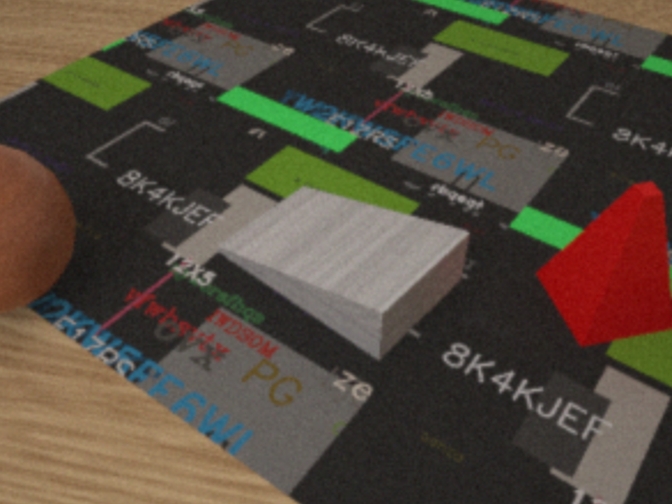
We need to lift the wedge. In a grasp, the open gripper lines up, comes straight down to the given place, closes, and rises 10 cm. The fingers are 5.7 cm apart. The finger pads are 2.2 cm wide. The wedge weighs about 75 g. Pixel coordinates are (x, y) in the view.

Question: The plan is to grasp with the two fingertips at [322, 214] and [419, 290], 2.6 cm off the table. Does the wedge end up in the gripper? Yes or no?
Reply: No
